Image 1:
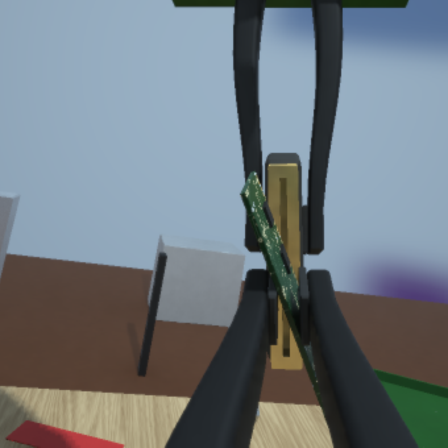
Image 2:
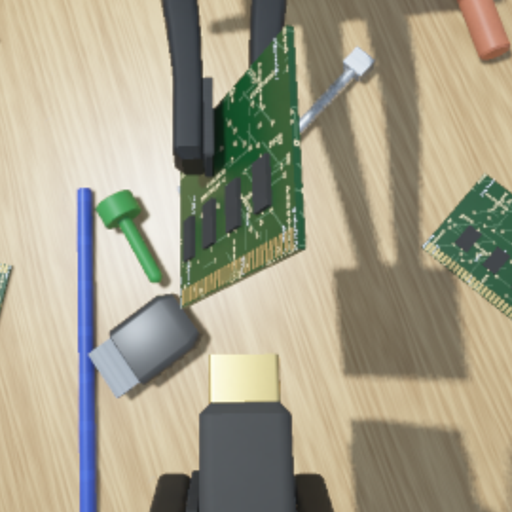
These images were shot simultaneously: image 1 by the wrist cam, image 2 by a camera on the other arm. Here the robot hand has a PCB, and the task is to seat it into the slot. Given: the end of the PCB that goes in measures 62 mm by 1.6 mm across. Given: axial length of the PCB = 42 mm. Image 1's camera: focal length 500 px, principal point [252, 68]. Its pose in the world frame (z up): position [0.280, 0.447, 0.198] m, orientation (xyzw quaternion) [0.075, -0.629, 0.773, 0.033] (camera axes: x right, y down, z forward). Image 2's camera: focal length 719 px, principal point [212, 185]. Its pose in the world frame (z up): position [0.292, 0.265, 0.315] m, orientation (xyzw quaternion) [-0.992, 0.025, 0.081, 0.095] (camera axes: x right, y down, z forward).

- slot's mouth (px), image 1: [284, 266]
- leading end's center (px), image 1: [287, 260]
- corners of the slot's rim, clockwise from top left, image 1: [279, 178], [286, 178], [290, 356], [282, 356]
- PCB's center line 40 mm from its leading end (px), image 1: [287, 310]
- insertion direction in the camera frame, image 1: [0.06, 0.07, 1.00]
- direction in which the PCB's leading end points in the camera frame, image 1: [0.06, 0.07, 1.00]
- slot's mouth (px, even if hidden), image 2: [236, 371]
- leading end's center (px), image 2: [231, 284]
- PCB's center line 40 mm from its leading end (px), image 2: [227, 102]
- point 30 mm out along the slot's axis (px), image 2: [233, 228]
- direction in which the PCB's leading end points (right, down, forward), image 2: [0.01, 0.95, -0.32]
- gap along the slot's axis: 16.5 mm
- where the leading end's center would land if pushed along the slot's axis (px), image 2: [233, 369]
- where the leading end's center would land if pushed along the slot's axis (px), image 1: [286, 246]
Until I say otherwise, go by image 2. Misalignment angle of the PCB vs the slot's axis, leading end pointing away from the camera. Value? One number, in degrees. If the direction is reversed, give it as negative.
0
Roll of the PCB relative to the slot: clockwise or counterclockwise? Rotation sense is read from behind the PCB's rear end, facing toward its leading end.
counterclockwise
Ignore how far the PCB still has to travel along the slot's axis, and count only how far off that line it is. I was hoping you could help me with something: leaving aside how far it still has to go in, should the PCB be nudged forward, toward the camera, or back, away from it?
back
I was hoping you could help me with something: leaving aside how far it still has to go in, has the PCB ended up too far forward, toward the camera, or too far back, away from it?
forward
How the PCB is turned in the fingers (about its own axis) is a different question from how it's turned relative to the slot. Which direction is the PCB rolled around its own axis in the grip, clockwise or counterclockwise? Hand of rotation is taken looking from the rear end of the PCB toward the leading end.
counterclockwise
